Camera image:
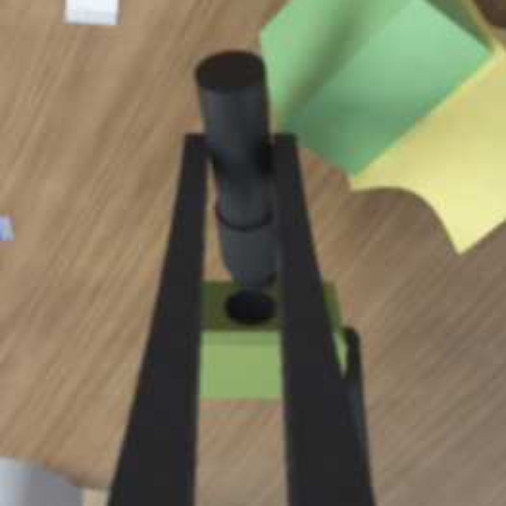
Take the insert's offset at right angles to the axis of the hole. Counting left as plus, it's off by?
-1.0 mm

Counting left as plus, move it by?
1.0 mm

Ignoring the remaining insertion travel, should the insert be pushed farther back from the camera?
No.

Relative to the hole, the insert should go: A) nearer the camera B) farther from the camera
A

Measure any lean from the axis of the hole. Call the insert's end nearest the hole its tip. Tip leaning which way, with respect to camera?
Away from the camera.

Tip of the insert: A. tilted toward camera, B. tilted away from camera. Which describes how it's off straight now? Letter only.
B

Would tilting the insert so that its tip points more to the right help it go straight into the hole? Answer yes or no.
no
